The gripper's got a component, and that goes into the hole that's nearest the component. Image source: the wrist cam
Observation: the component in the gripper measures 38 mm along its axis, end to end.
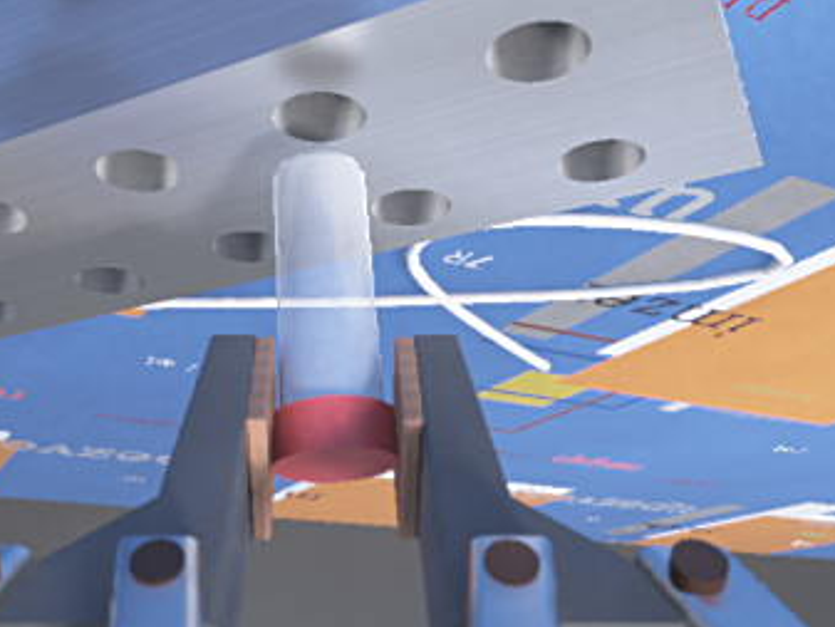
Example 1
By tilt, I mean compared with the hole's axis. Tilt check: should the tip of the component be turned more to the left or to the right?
right
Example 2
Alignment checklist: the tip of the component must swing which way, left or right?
right
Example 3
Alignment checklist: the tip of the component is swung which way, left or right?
left
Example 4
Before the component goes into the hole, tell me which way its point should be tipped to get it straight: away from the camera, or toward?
Toward
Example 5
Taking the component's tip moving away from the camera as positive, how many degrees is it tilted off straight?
3°
